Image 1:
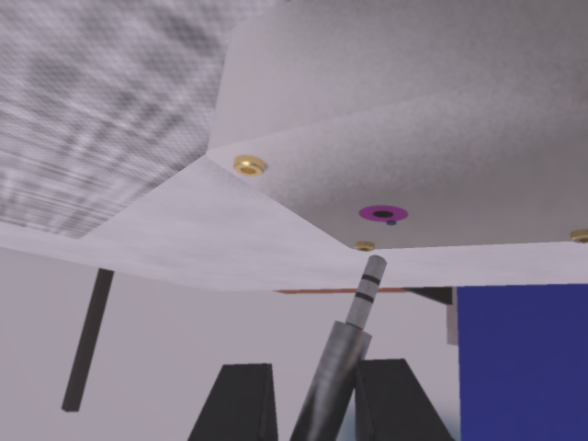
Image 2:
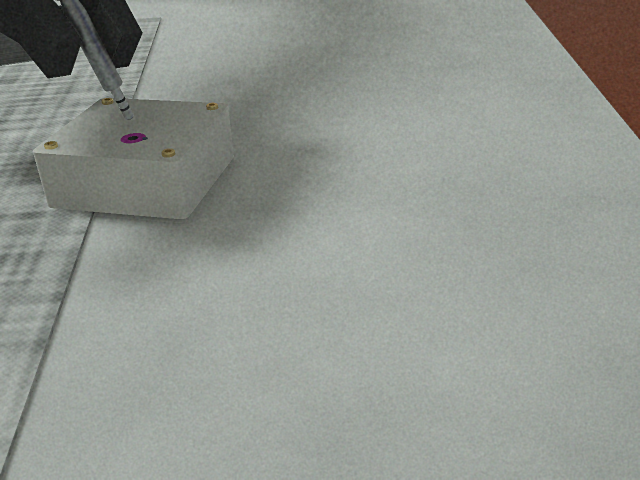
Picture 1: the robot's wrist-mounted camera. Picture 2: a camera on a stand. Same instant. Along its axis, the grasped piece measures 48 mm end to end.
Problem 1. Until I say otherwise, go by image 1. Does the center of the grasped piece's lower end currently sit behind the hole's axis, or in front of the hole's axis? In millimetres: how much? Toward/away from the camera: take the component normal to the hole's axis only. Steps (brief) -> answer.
Image 1: tip at [378, 257], hole at [383, 214]
Image 2: tip at [130, 117], hole at [133, 138]
Let g be the gap along the axis, d the offset away from image 1's camera, and s the offset to the right in image 1
s ≈ -0.5 mm
In image 1 it looks 8.3 mm out along the axis: 0.94 g + 0.34 d = 8.3
In image 2 it looks 0.3 mm across the axis (right is positive): 0.64 d + 0.77 s = 0.3
Solving: g = 8.4 mm, d = 1.1 mm
Answer: 1.1 mm behind

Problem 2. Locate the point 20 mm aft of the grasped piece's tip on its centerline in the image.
[341, 361]

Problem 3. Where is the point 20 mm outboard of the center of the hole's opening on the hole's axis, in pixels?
[379, 320]

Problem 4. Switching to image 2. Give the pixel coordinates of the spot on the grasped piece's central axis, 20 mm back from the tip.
[105, 70]

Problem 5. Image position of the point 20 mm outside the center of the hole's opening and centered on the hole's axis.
[122, 86]

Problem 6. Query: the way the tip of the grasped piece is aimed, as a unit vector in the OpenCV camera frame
[0.25, 0.69, 0.68]

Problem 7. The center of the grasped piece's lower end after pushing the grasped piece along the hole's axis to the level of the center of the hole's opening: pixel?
[134, 139]

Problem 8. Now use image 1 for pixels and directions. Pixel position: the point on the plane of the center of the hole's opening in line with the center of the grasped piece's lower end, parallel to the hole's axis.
[380, 215]

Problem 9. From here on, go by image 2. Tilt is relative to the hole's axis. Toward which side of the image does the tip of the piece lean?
Right

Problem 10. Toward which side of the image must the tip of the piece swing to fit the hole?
Left

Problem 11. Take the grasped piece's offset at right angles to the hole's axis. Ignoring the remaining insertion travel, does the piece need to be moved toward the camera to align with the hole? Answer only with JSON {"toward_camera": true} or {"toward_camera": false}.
{"toward_camera": false}

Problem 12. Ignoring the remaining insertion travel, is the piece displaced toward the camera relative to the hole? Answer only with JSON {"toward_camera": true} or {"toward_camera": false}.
{"toward_camera": true}
